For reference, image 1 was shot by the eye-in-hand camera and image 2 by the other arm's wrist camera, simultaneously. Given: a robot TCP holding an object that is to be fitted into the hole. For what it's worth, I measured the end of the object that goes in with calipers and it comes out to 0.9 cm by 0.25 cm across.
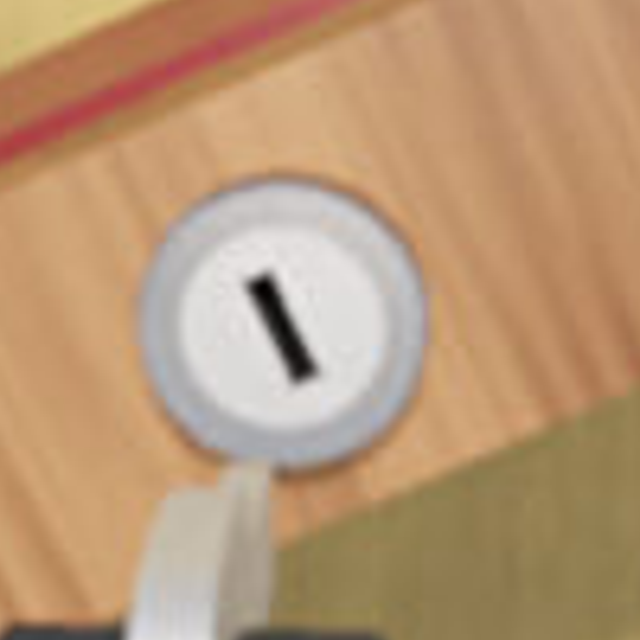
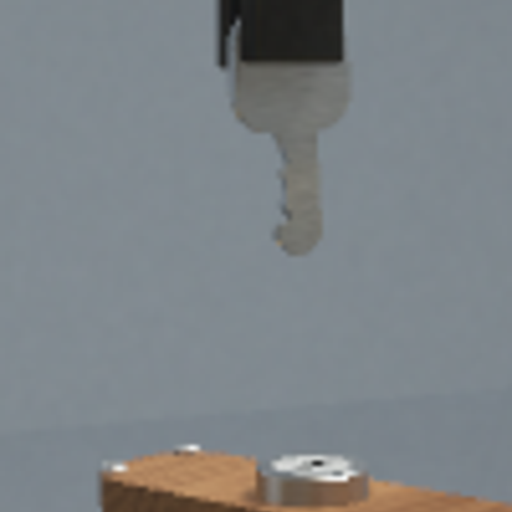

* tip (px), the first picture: (252, 520)
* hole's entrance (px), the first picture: (282, 328)
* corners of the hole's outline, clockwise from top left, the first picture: (238, 280), (271, 265), (325, 376), (292, 390)
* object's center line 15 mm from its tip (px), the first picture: (230, 609)
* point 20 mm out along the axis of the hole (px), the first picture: (260, 394)
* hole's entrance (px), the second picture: (312, 464)
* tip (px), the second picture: (298, 254)
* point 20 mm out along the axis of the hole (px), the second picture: (310, 361)
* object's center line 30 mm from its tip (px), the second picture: (290, 95)
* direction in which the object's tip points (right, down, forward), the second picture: [0.06, 0.99, 0.09]
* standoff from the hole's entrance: 40.7 mm
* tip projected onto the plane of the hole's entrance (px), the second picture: (302, 467)
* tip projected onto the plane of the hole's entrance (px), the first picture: (297, 363)
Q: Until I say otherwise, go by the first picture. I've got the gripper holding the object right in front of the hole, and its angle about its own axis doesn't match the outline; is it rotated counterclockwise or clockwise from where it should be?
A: It's rotated 26° clockwise from where it should be.
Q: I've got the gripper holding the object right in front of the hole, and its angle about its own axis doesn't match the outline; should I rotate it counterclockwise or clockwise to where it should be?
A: Rotate it 26° counterclockwise.
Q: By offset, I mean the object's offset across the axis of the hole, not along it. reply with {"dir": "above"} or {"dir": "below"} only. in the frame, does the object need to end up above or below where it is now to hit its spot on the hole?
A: {"dir": "above"}
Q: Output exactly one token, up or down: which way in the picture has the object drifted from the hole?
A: down
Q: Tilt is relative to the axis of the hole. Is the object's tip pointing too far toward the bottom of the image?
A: No
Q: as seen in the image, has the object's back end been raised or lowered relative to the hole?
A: it's been lowered.
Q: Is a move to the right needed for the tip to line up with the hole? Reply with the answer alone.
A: no
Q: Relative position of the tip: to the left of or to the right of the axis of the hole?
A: right
